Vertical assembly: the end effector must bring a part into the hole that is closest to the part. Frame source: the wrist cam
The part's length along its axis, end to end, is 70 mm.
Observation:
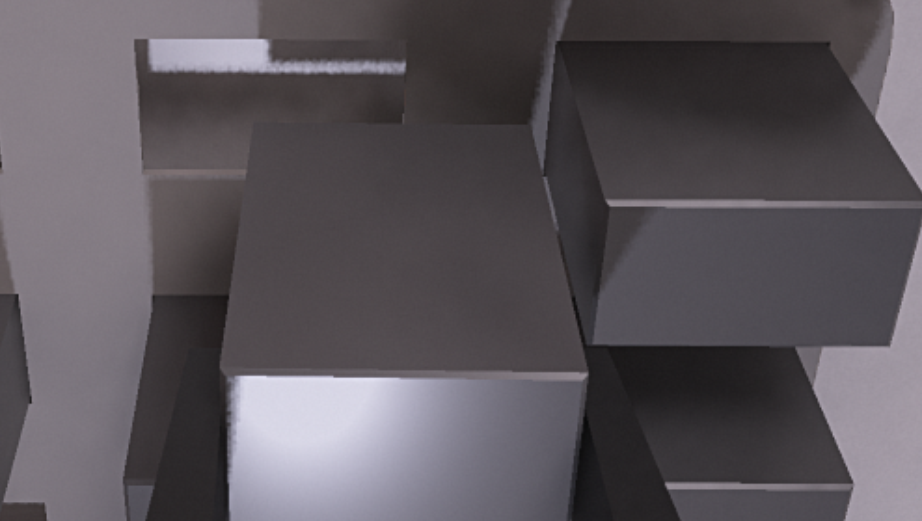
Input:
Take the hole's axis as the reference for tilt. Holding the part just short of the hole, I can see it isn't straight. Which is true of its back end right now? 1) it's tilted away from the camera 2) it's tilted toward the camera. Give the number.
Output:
2
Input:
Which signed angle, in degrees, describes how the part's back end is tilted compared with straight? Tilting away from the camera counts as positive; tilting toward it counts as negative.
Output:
-3°
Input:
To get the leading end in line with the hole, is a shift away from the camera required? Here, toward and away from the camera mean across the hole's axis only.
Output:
no
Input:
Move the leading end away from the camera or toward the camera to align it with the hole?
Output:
toward
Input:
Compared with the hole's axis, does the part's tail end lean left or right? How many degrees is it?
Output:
left, 1 deg
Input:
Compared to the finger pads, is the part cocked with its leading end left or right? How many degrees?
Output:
right, 1 deg
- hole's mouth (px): (271, 109)
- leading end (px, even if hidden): (389, 190)
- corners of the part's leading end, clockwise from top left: (258, 124), (525, 127), (515, 253), (260, 250)
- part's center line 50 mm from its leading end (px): (396, 362)
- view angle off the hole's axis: 25 deg
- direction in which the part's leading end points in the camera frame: [0.02, -0.56, 0.83]
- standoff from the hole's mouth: 1.47 cm
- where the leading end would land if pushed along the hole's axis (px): (386, 146)
